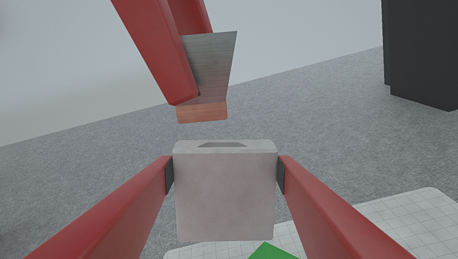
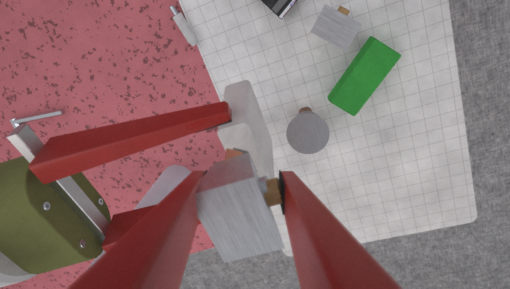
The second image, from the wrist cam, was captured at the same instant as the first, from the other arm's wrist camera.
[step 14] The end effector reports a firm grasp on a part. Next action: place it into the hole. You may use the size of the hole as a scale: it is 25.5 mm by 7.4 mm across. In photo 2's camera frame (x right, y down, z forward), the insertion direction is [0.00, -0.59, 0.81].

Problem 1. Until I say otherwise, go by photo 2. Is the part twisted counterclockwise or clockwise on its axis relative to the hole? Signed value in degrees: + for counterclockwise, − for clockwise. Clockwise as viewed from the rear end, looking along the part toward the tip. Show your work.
Across its tip, its midline runs from (235, 167) to (247, 163)
Matched to the hole, that would run from (235, 167) to (247, 164)
So it's rolled about 0°
Final answer: 0

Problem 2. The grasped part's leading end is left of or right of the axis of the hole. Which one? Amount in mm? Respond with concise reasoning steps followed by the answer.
Tip at (241, 165), hole at (246, 163)
Gap along the axis ≈ 13.1 mm
Pushed straight in, it lands at (242, 150)
Its miss has a component of 5.2 px left
Scale that way ≈ 1.82 px/mm
Offset = 5.2 / 1.82 = 2.9 mm
Final answer: left, 2.9 mm

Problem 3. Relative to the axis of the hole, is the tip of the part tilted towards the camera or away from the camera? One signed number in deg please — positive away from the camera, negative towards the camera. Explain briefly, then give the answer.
If it were straight, the part would be seen about 40° from end-on
It's seen about 35° from end-on
Its rear end leans 40 - 35 = 5° towards the camera, so its tip points away from the camera
Final answer: 5

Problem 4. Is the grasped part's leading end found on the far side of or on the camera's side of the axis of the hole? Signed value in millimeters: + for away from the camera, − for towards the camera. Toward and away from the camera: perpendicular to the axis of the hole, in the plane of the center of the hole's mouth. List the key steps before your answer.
Photo 2: tip at (241, 165), hole at (246, 163)
Photo 1: tip at (203, 120), hole at (222, 144)
Let g be the gap along the axis, d the offset away from photo 2's camera, and s the offset to the right in photo 2
s ≈ -2.8 mm
In photo 2 it looks 1.1 mm out along the axis: 0.64 g + 0.77 d + 0.01 s = 1.1
In photo 1 it looks 12.5 mm out along the axis: 0.94 g - 0.12 d + 0.32 s = 12.5
Solving: g = 13.1 mm, d = -9.4 mm
Final answer: -9.4
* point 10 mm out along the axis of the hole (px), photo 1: (222, 126)
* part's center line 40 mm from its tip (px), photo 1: (194, 38)
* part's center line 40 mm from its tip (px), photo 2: (238, 222)
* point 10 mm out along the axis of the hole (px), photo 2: (246, 175)
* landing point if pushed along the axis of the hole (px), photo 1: (203, 144)
